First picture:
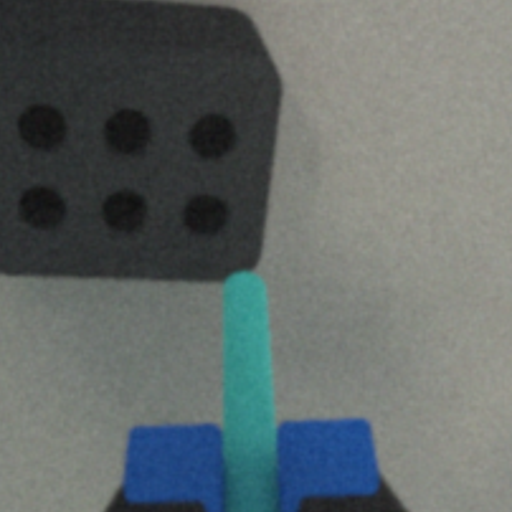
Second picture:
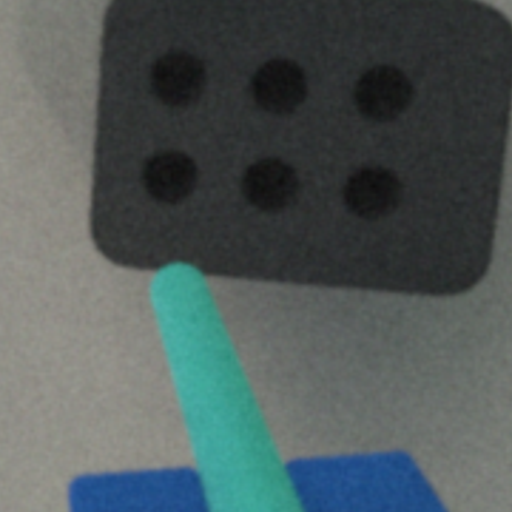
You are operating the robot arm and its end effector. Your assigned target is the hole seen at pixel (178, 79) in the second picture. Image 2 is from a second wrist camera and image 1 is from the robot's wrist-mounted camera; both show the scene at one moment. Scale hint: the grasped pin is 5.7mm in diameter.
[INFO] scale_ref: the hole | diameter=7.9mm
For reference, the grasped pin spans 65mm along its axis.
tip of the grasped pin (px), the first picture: [244, 290]
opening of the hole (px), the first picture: [205, 216]
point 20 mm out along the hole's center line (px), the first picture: [217, 269]
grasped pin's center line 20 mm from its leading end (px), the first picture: [247, 373]
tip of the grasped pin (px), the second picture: [178, 290]
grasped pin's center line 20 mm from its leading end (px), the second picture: [204, 364]
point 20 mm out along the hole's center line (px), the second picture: [177, 105]
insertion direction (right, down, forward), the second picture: [0.12, -0.19, 0.98]
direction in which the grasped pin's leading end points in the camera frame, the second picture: [0.01, -0.17, 0.98]
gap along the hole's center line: 51.9 mm
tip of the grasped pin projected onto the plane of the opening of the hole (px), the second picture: [180, 171]
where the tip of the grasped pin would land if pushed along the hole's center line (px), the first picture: [204, 144]

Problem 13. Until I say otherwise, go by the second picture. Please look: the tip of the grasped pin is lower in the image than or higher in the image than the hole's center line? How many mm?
13.0 mm lower

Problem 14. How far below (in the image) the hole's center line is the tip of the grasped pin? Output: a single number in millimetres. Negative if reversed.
13.0

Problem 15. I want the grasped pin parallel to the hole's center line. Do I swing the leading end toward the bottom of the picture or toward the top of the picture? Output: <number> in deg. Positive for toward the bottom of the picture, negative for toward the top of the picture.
-1

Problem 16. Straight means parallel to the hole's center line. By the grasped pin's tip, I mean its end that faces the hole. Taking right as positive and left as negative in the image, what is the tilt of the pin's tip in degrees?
-6°

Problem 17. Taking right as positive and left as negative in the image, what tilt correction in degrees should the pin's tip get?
6°
